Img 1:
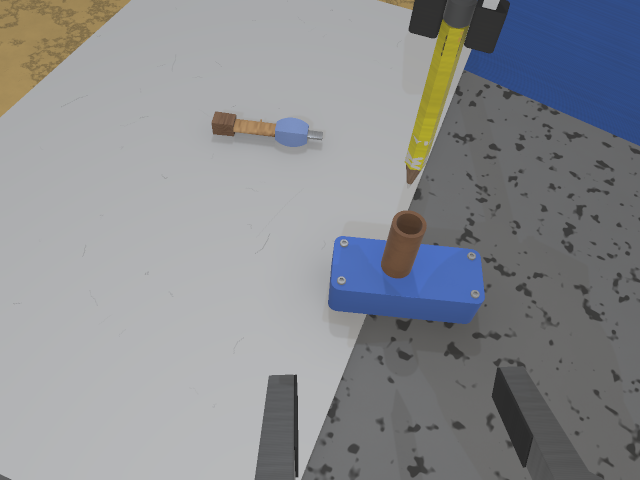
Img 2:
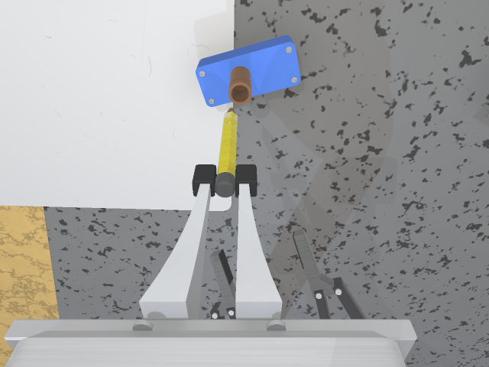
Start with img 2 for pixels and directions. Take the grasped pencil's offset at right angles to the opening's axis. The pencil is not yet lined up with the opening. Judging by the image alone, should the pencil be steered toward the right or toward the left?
Toward the right
